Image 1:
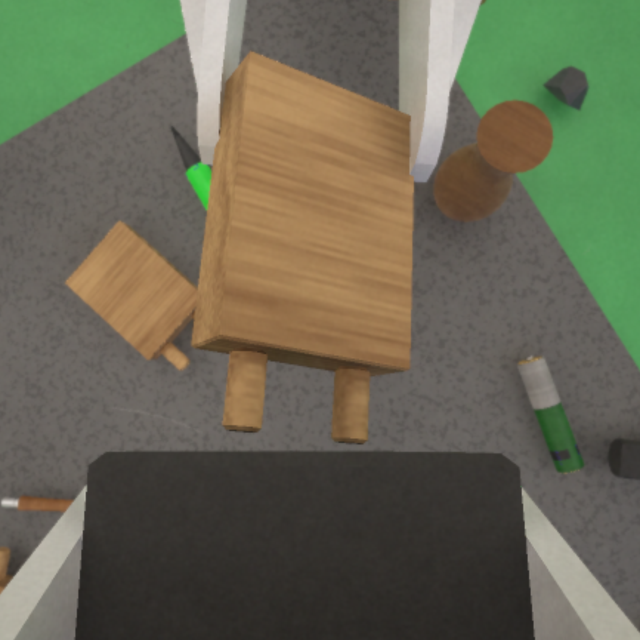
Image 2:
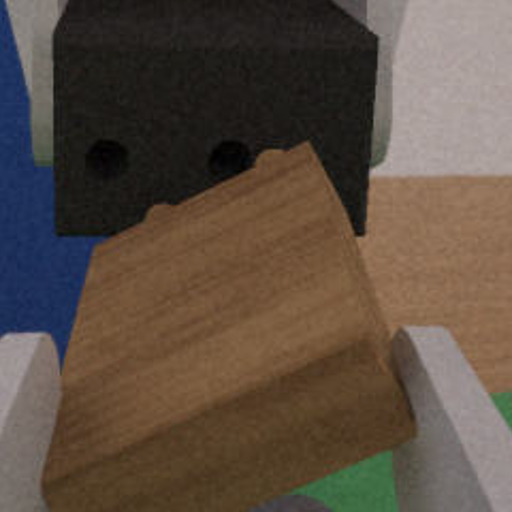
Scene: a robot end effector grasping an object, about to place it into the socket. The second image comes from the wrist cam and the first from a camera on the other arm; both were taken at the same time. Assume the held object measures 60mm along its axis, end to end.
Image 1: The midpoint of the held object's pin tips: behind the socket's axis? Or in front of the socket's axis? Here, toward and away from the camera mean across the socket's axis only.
Behind

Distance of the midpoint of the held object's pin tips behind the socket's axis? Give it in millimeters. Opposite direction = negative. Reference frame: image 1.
4.1

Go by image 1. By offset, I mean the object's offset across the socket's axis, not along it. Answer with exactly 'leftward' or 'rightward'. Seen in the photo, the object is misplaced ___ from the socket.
leftward

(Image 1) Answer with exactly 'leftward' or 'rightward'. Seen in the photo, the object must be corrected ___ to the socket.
rightward

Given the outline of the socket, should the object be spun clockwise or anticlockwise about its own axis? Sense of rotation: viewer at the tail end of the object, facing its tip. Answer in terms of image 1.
Clockwise

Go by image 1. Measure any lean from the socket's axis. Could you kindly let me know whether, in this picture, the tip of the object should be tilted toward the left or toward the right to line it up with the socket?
The tip should be tilted toward the right.

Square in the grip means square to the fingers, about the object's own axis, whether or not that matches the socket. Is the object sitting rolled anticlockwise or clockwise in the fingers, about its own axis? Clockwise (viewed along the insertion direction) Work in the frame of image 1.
Anticlockwise

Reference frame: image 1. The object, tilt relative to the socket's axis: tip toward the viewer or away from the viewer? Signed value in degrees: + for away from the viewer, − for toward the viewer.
-2.2

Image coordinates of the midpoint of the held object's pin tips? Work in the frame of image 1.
[297, 437]

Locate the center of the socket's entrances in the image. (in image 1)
[349, 451]

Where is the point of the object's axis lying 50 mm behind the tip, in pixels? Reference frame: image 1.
[317, 151]

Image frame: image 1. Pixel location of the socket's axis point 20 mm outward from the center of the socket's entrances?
[346, 319]

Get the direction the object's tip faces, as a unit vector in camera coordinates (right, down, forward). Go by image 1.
[-0.08, 0.96, -0.28]

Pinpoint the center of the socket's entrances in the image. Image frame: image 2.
[169, 161]

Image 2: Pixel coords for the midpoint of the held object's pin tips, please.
[218, 192]

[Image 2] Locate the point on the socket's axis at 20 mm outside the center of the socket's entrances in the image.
[173, 211]

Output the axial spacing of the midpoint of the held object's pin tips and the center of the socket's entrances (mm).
2.1 mm

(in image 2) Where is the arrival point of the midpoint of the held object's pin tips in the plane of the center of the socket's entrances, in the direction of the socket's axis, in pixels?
[217, 187]

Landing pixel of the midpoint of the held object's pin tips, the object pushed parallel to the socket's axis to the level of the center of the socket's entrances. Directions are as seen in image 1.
[297, 451]

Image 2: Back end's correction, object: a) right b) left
a

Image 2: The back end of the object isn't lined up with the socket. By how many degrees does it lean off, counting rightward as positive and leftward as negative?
-4.5°
